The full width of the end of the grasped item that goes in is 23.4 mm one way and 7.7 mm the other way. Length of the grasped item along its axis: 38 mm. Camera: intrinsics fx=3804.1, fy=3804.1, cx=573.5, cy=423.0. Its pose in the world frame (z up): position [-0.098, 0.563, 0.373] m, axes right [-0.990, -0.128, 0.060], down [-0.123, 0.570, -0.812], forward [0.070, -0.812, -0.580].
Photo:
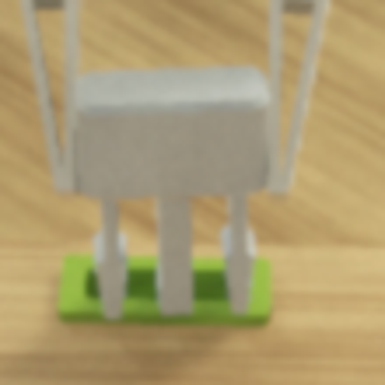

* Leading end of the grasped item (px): [175, 300]
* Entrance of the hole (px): [165, 284]
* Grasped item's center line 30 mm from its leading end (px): [172, 133]
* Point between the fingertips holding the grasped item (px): [172, 195]
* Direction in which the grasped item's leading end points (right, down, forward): [-0.05, 0.78, 0.62]
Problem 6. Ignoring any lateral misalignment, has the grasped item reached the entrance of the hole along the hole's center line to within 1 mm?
Yes
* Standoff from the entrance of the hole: 0 mm
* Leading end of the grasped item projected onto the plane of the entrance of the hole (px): [175, 303]
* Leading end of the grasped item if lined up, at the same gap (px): [165, 281]
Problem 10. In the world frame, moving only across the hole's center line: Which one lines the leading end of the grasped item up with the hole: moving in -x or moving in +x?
+x
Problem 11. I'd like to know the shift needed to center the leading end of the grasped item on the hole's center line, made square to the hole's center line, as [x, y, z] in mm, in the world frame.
[2.4, -4.6, 0.0]
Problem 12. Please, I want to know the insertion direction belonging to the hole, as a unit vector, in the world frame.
[0.00, 0.00, -1.00]
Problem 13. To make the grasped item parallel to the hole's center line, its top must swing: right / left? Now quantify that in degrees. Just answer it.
Right, 1°
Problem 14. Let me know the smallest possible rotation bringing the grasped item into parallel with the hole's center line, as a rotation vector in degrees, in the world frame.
[3, 0, 0]
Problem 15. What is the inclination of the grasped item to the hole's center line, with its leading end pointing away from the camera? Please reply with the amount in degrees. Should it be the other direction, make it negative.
3
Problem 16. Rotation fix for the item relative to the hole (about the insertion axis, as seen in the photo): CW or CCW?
CW
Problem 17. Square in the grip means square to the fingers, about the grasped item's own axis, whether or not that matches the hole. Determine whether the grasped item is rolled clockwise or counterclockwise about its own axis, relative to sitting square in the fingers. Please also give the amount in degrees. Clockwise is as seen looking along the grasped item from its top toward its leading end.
Counterclockwise, 5°
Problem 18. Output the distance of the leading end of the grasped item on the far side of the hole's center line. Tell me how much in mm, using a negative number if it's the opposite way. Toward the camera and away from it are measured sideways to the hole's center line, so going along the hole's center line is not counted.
-5
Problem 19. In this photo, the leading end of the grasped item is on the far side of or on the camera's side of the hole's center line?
Camera's side
